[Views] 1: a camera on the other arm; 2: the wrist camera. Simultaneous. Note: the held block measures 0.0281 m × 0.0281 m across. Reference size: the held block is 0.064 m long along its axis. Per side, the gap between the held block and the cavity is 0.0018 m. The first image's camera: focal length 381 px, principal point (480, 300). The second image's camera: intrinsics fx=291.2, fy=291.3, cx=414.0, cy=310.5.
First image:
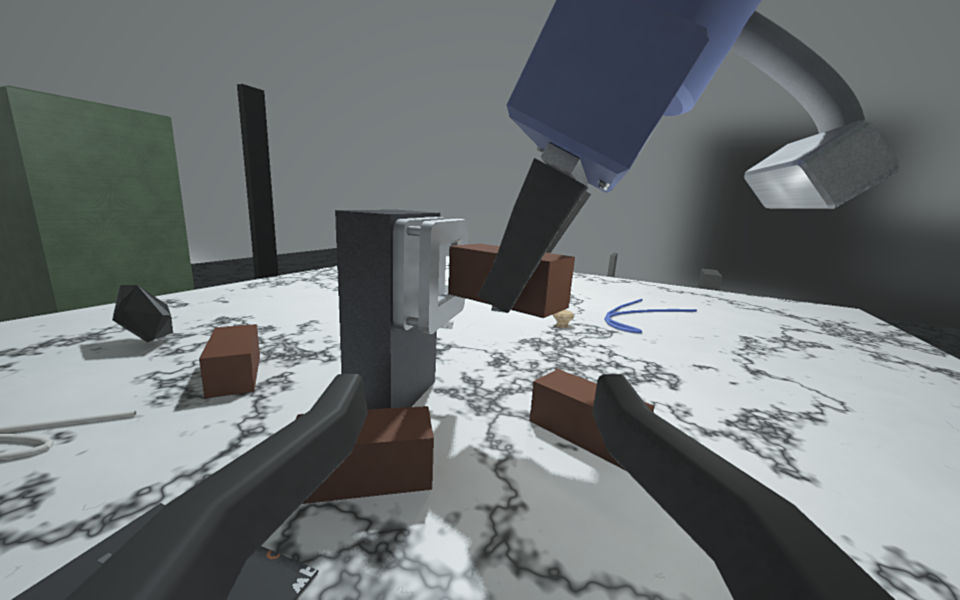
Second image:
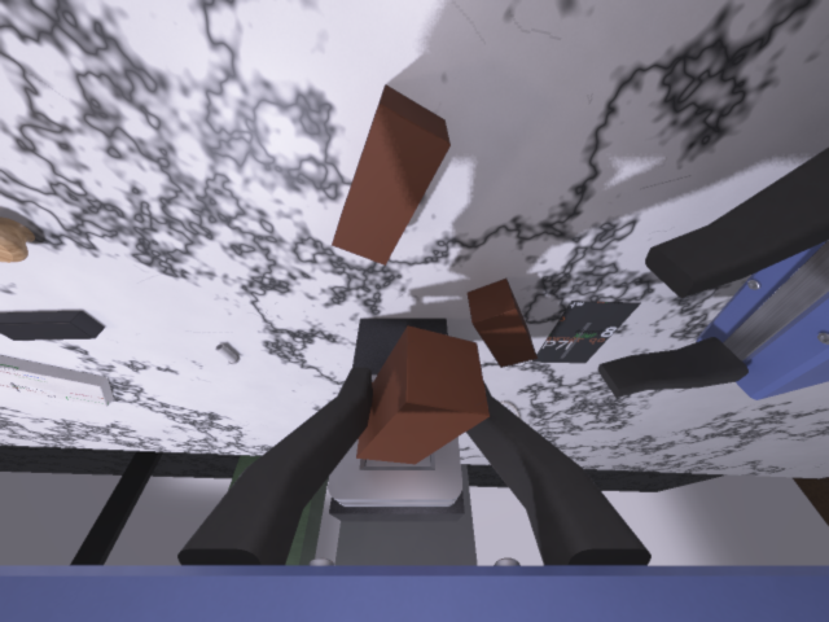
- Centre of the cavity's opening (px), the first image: (450, 271)
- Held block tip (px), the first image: (463, 267)
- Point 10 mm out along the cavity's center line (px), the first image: (466, 272)
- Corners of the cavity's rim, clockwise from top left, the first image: (441, 247), (460, 242), (458, 291), (439, 302)
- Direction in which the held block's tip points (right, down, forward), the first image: [-0.78, -0.20, 0.59]
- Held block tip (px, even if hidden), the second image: (388, 430)
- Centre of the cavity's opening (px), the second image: (398, 431)
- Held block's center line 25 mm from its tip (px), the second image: (406, 411)
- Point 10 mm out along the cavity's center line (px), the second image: (397, 423)
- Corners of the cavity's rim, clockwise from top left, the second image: (370, 401), (428, 401), (431, 465), (363, 465)
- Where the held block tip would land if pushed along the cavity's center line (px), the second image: (389, 434)
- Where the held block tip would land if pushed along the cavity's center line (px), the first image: (453, 266)
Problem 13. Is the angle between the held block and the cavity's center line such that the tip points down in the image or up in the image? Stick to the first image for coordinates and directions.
Up
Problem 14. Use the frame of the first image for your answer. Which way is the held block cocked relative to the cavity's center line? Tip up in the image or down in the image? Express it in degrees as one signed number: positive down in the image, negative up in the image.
-4
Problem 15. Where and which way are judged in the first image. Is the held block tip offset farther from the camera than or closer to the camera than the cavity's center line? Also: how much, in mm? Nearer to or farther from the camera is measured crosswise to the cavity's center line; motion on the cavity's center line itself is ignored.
4.4 mm farther
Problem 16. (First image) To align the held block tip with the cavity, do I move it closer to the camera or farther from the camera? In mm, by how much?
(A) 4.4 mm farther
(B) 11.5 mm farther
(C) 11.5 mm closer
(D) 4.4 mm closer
D
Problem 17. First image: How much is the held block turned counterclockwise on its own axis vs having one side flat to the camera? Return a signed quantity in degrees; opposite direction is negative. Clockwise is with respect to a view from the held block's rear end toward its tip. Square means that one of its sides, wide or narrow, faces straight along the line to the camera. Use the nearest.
13
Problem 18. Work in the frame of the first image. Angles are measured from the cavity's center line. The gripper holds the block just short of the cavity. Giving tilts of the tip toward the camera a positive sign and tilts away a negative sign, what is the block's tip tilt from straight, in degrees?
-21°
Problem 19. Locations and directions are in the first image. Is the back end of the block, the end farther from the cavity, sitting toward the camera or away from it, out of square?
Toward the camera
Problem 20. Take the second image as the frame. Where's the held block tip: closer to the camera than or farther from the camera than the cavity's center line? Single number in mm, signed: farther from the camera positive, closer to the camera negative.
-0.9
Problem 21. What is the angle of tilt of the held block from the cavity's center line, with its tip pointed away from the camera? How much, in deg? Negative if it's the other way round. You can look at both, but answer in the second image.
5
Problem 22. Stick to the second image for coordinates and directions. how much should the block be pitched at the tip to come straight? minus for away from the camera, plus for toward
+5°
